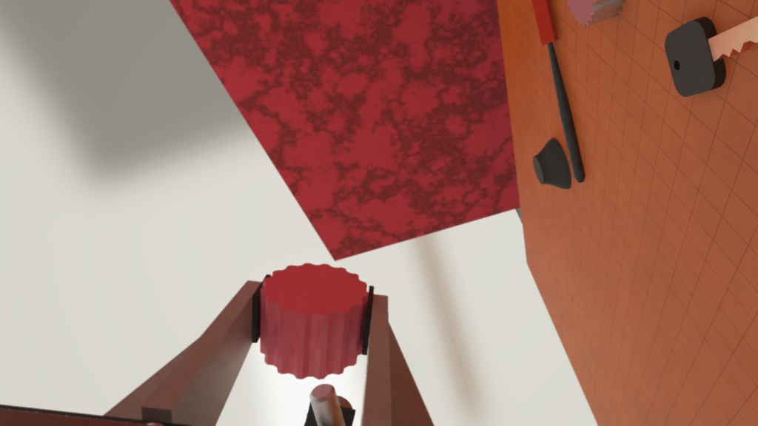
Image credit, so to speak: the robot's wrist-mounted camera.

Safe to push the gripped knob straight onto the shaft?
No. Tilt the gripped knob's back end 16° left and 6° away from the camera, pivoting on its leading end. Shift the gripped knob 1 mm left and 3 mm towards the camera. Then push it straight on.
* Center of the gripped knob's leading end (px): x=311, y=345
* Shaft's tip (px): x=321, y=390
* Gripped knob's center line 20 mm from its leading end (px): x=315, y=287
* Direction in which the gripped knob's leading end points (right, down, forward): [-0.10, 0.94, 0.33]
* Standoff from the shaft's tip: 14 mm
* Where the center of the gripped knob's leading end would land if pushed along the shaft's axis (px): x=323, y=383
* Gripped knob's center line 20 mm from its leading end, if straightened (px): x=294, y=287
